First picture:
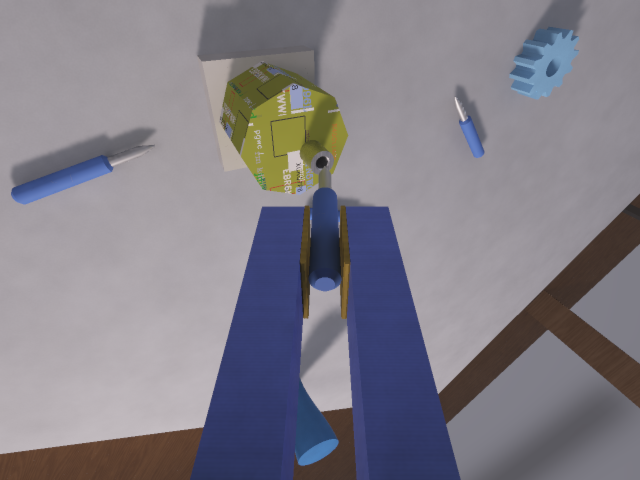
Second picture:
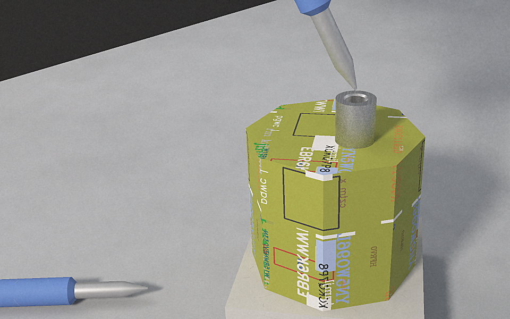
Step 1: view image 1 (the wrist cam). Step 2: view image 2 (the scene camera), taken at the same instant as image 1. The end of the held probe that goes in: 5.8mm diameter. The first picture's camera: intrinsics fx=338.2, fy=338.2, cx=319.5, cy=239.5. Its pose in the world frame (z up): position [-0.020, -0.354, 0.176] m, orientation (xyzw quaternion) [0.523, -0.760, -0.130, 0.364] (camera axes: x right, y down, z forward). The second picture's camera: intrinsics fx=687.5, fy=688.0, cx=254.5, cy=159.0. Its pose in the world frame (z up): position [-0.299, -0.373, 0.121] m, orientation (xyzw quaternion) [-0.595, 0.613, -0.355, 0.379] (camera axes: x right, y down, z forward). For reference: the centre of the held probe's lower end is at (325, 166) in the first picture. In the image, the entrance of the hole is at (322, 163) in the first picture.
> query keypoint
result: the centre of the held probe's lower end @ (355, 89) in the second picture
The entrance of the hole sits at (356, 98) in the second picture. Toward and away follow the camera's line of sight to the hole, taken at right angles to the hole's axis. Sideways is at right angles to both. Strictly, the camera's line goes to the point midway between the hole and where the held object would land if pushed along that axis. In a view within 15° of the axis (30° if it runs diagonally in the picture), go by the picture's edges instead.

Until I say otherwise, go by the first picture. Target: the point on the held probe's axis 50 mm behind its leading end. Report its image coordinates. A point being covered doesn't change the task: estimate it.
(325, 230)
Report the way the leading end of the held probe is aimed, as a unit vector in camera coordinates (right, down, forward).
[0.01, -0.63, 0.78]
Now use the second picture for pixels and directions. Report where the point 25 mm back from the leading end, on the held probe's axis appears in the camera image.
(320, 13)
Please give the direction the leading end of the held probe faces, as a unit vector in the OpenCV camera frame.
[0.45, 0.83, 0.32]
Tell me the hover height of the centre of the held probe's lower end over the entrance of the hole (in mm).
3 mm
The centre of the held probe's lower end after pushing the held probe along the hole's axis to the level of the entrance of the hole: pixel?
(355, 98)
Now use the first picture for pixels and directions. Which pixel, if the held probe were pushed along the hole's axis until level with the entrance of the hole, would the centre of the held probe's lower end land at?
(322, 164)
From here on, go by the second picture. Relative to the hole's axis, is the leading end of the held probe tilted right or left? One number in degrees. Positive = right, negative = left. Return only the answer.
+25
